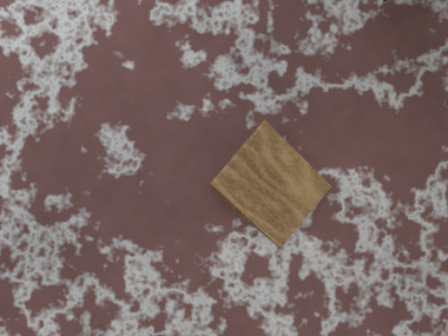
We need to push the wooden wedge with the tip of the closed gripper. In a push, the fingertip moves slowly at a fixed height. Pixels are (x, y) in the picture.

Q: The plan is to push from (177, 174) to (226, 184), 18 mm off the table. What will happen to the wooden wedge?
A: It slides, and turns counterclockwise by about 10° (seen from above).
